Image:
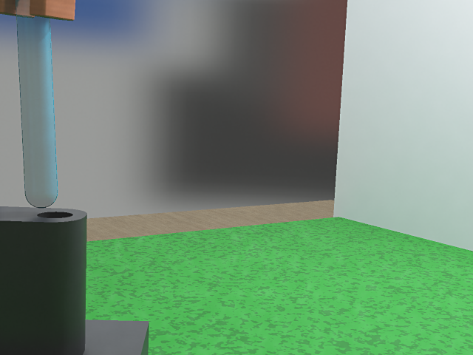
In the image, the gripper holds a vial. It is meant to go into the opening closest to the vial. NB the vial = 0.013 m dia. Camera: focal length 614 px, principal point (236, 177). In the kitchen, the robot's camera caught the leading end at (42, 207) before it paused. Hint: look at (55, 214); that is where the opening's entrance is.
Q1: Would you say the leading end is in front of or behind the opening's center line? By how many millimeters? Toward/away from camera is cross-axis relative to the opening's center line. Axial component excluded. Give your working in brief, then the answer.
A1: Leading end at (42, 207), opening at (55, 214)
Gap along the axis ≈ 2.4 mm
Pushed straight in, it lands at (42, 213)
Its miss has a component of 1.4 px away from the viewer
Scale that way ≈ 0.46 px/mm
Offset = 1.4 / 0.46 = 3.0 mm
So: Behind, 3.0 mm

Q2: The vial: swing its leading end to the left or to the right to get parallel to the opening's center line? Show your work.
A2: Leading end at (42, 207)
50 mm back along its center line: (36, 84)
If it were straight, that would be at (42, 84)
The difference has a component of 6.6 px to the left
At about 2.61 px/mm, that's 6.6 / 2.61 = 2.5 mm
Its top leans asin(2.5 / 50) = 3° that way, so its leading end points to the right
So: Left

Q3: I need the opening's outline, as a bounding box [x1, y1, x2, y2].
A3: [37, 211, 73, 218]

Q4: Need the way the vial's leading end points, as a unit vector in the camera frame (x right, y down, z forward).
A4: [0.03, 1.00, 0.06]

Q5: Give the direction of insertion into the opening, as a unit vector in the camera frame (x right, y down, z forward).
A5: [-0.04, 0.99, 0.13]

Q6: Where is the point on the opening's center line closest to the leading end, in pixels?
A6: (55, 209)

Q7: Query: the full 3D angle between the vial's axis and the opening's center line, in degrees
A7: 6°
